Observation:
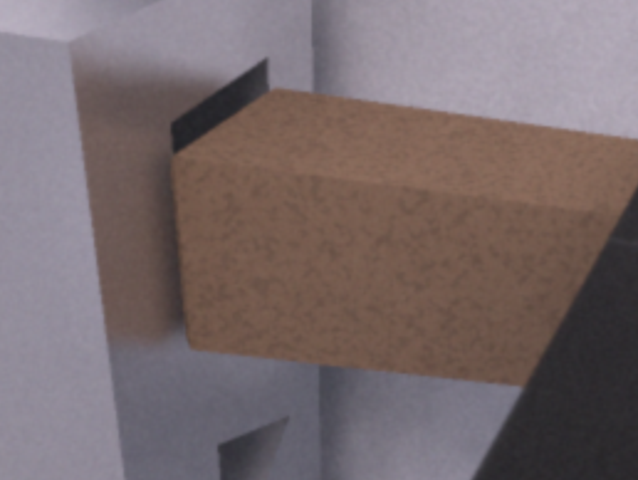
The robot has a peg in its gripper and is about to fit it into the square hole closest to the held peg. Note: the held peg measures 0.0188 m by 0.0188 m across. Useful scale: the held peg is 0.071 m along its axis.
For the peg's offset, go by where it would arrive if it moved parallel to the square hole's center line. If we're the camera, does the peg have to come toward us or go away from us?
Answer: away from us
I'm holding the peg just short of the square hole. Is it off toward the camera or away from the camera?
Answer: It's off toward the camera.
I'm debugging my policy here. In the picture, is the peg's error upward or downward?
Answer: Downward
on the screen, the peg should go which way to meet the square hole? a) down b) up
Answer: b
